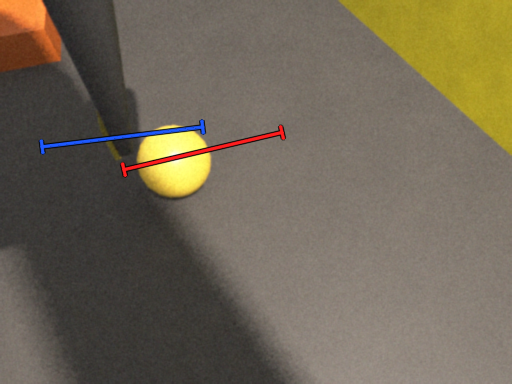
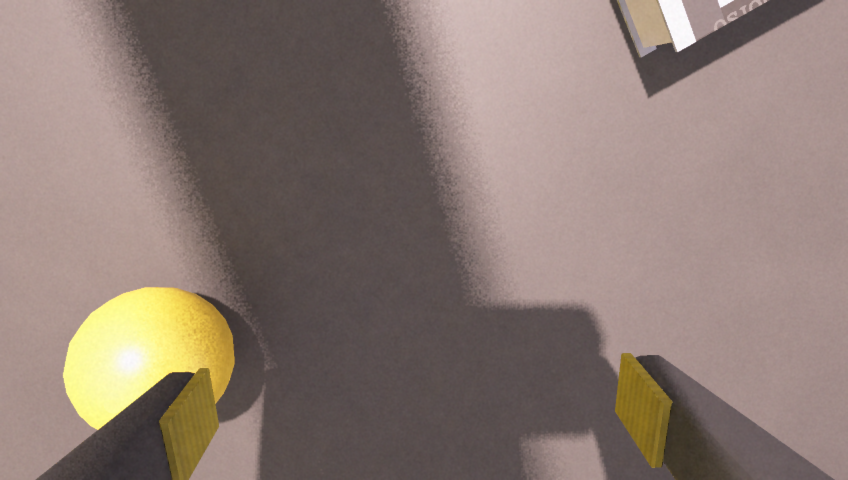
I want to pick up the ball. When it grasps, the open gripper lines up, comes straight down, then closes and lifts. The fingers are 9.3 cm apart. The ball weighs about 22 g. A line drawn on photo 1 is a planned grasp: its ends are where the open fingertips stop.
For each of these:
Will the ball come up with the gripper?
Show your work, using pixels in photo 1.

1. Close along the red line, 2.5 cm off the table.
Open fingertips: (123, 169) and (281, 132)
Way in: clear.
The fingers overlap it by 1.6 cm from their tips.
Width at the pads: 3.8 cm
Once gripped, the pads press on it about 10° from head-on.
Weight: about 22 g
Center of mass: (174, 161), 0.1 cm horizontally from the middle of where it's gripped
The pads can hold that.
Answer: Yes
